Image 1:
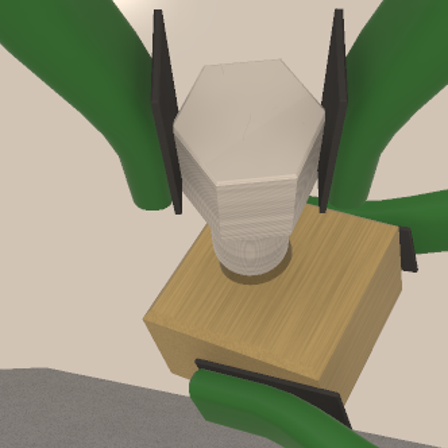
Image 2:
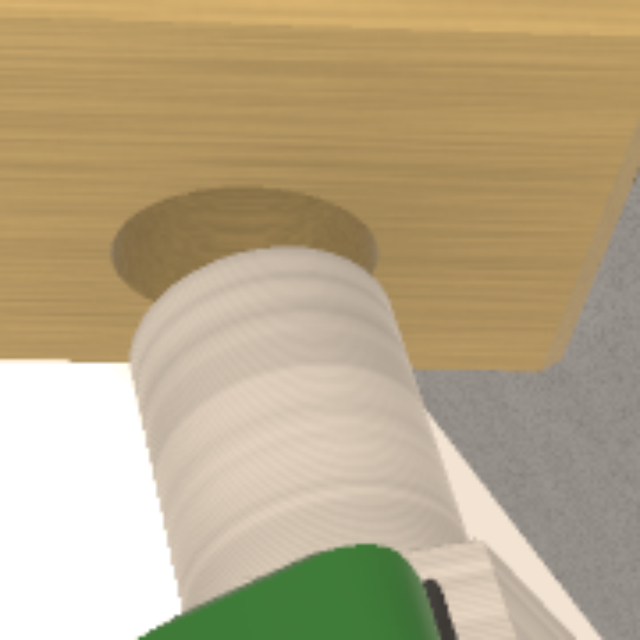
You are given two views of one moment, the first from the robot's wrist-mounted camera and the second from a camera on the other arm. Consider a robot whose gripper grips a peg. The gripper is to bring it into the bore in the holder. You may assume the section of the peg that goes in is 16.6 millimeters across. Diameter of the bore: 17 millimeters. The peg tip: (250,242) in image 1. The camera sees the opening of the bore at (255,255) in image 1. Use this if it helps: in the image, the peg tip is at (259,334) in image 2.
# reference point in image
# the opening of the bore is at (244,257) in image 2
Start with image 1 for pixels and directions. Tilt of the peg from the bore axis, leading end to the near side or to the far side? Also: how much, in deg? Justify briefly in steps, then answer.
Leading end at (250,242)
30 mm back along its center line: (249,176)
If it were straight, that would be at (220,140)
The difference has a component of 35.8 px to the near side
At about 3.66 px/mm, that's 35.8 / 3.66 = 9.8 mm
Its back end leans asin(9.8 / 30) = 19° that way, so its leading end points to the far side
So: Far side, 19°
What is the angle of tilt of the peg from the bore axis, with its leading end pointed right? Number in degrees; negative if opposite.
-6
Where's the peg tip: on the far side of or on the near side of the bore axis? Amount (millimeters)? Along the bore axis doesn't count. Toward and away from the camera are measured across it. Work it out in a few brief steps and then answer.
Image 1: leading end at (250,242), bore at (255,255)
Image 2: leading end at (259,334), bore at (244,257)
Let g be the gap along the axis, d the offset away from image 1's camera, and s the offset to the right in image 1
s ≈ -0.2 mm
In image 1 it looks 3.0 mm out along the axis: 0.66 g + 0.76 d = 3.0
In image 2 it looks 0.9 mm across the axis (right is positive): -0.79 d - 0.62 s = 0.9
Solving: g = 5.7 mm, d = -1.0 mm
So: Near side, 1.0 mm
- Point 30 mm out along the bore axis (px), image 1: (227,158)
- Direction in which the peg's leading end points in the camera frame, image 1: [-0.01, 0.30, 0.95]
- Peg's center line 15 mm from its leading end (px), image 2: (309,517)
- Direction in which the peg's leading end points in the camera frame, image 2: [-0.20, -0.75, 0.63]
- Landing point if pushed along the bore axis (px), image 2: (259,254)
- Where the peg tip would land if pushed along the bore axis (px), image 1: (255,258)
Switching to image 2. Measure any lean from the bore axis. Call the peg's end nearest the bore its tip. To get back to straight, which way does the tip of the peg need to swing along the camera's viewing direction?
Toward the camera
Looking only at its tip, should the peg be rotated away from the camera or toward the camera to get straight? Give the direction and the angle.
Toward the camera, 17°
